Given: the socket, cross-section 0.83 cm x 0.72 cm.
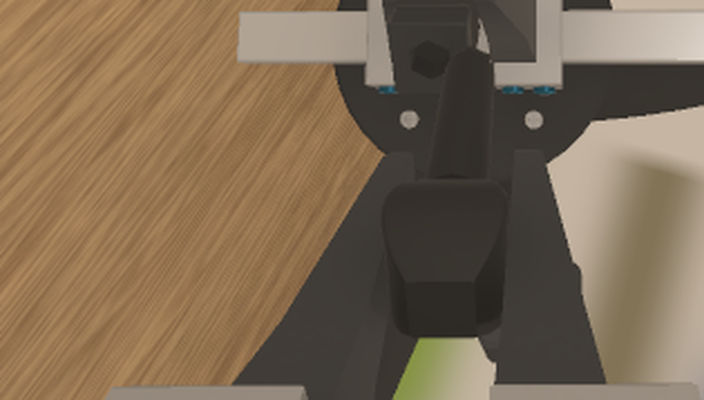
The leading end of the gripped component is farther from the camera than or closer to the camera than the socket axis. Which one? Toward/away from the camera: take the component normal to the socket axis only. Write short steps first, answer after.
Tip at x=471, y=64, socket at x=429, y=60
Gap along the axis ≈ 2.4 mm
Pushed straight in, it lands at x=472, y=56
Its miss has a component of 11.6 px closer to the camera
Scale that way ≈ 4.75 px/mm
Offset = 11.6 / 4.75 = 2.4 mm
Answer: closer
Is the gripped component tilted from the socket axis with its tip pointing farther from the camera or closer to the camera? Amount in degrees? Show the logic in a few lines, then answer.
If it were straight, the gripped component would be seen about 33° from end-on
It's seen about 29° from end-on
Its tail end leans 33 - 29 = 4° closer to the camera, so its tip points farther from the camera
Answer: farther, 4 degrees
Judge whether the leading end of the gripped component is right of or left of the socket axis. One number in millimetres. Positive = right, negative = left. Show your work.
Tip at x=471, y=64, socket at x=429, y=60
Gap along the axis ≈ 2.4 mm
Pushed straight in, it lands at x=472, y=56
Its miss has a component of 41.2 px right
Scale that way ≈ 5.63 px/mm
Offset = 41.2 / 5.63 = 7.3 mm
Answer: +7.3
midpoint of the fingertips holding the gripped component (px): x=464, y=160
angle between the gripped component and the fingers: 4 degrees
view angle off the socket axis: 33 degrees
